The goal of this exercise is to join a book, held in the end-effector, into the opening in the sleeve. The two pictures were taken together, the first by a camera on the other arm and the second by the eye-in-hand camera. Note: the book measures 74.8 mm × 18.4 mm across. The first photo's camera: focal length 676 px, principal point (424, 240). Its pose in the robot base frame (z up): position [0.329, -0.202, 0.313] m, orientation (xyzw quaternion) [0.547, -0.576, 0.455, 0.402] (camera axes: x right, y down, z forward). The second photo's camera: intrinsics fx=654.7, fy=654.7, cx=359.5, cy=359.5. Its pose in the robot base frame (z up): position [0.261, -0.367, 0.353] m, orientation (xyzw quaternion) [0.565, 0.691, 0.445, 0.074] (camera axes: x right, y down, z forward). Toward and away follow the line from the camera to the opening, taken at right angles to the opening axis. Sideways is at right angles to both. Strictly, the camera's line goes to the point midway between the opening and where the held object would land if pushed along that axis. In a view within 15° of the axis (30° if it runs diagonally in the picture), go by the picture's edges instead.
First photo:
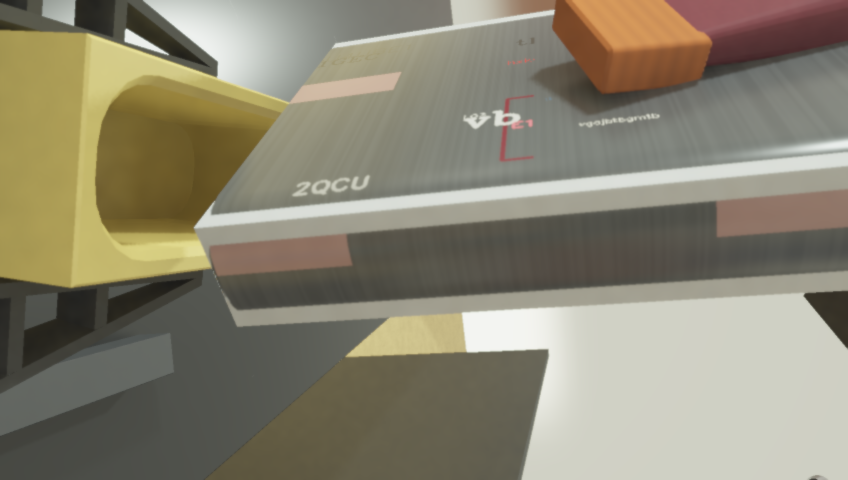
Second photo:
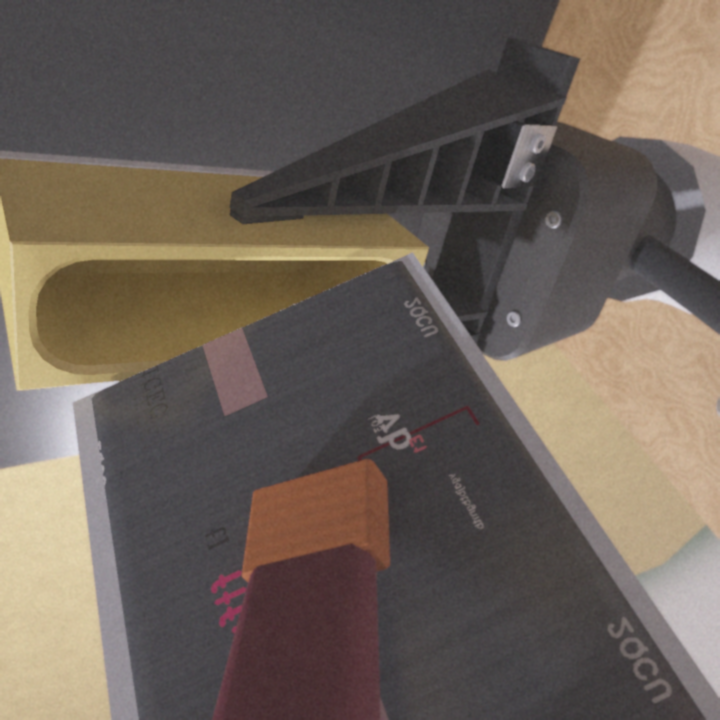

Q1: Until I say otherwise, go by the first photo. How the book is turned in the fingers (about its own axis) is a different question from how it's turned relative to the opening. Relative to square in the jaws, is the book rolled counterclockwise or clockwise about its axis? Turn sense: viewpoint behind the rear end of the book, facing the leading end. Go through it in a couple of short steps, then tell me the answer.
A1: Across its leading end, its midline runs from (282, 113) to (309, 195)
Square in the fingers, that would run from (280, 116) to (310, 192)
So it's rolled about 9° clockwise
Final answer: Clockwise
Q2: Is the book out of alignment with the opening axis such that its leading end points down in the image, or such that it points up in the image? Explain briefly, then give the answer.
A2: Leading end at (296, 155)
50 mm back along its center line: (585, 122)
If it were straight, that would be at (584, 180)
The difference has a component of 59.2 px up in the image
At about 6.33 px/mm, that's 59.2 / 6.33 = 9.4 mm
Its rear end leans asin(9.4 / 50) = 11° that way, so its leading end points down in the image
Final answer: Down
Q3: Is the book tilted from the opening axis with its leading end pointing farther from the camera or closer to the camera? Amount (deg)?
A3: 3° closer
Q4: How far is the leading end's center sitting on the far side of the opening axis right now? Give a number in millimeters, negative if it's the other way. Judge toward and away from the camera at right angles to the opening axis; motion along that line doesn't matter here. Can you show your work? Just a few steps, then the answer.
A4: The first photo: leading end at (296, 155), opening at (261, 179)
The second photo: leading end at (261, 349), opening at (244, 312)
Let g be the gap along the axis, d the offset away from the first photo's camera, and s the offset downward in the first photo
s ≈ -4.8 mm
In the first photo it looks 5.7 mm out along the axis: 0.87 g + 0.49 d + 0.01 s = 5.7
In the second photo it looks -1.4 mm across the axis (right is positive): -0.81 d + 0.58 s = -1.4
Solving: g = 7.6 mm, d = -1.7 mm
Final answer: -1.7
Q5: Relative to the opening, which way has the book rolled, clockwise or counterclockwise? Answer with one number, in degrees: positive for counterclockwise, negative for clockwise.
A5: 32
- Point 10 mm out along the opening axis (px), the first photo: (311, 184)
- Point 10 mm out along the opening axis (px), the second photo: (261, 336)
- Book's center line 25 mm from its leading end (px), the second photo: (297, 441)
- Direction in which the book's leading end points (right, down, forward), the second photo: [-0.36, -0.70, 0.62]
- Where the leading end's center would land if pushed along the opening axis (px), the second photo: (249, 331)
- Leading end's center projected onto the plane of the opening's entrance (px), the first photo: (258, 152)
